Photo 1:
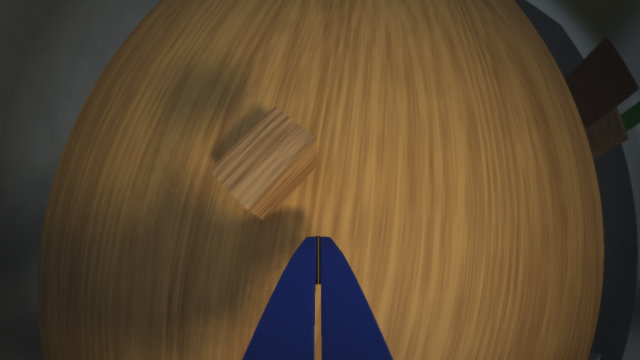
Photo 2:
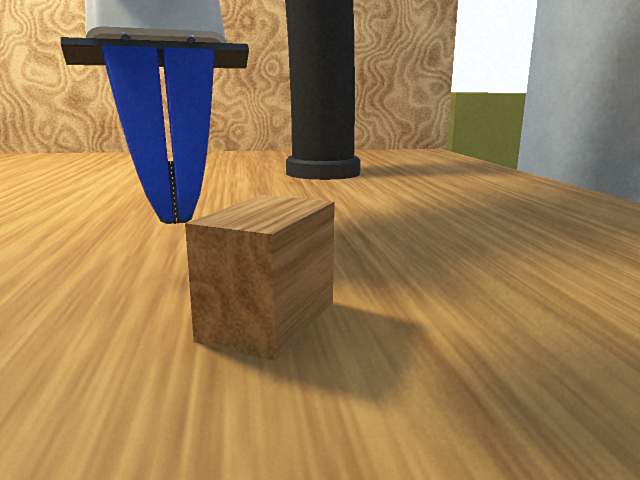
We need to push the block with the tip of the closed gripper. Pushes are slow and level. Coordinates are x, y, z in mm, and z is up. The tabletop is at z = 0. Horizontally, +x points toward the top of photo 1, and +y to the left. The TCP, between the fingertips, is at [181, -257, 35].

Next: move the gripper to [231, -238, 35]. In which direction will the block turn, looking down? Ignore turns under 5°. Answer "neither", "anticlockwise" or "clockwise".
anticlockwise
